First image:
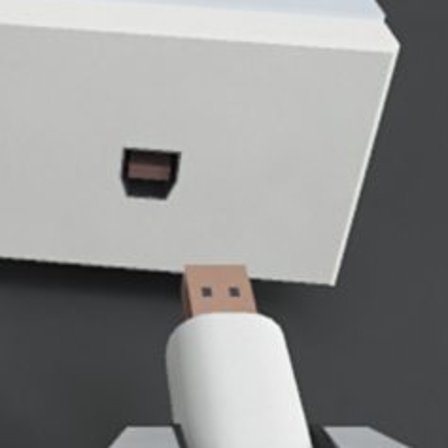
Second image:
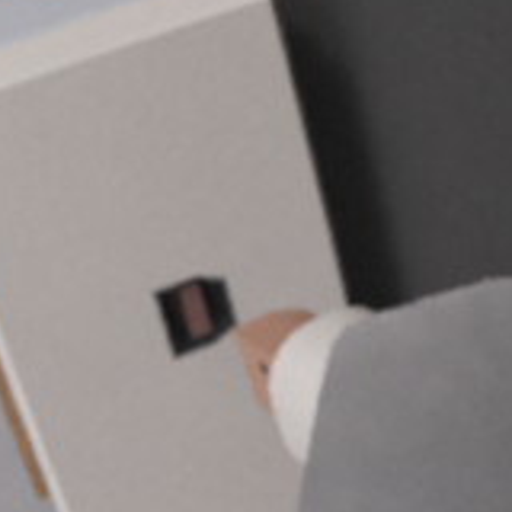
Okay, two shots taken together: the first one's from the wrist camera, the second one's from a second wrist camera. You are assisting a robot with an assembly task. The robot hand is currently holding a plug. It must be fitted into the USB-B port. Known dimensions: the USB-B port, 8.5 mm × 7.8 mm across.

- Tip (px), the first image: [211, 284]
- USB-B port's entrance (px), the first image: [149, 174]
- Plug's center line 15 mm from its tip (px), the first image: [226, 364]
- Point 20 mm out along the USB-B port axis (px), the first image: [149, 234]
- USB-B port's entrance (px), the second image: [197, 313]
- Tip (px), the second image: [277, 350]
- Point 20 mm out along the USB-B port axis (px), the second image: [250, 389]
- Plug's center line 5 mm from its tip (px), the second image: [301, 365]
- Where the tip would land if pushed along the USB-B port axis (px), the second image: [193, 242]
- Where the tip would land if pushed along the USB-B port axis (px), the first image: [200, 189]

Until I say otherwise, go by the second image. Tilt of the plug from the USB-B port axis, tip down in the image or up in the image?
Down

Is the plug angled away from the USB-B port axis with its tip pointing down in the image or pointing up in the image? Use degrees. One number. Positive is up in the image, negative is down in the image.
-7.5

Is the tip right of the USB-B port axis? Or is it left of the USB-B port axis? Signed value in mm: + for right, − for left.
-1

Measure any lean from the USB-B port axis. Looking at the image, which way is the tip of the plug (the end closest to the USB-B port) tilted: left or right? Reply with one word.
left

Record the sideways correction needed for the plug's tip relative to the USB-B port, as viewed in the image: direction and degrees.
Right, 7.1°

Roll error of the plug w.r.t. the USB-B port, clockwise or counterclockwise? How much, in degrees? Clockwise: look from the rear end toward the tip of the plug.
2.0° counterclockwise

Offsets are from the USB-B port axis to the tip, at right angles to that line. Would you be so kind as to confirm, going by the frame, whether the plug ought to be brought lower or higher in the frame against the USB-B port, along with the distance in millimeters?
Lower, 9 mm

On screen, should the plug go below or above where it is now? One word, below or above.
below
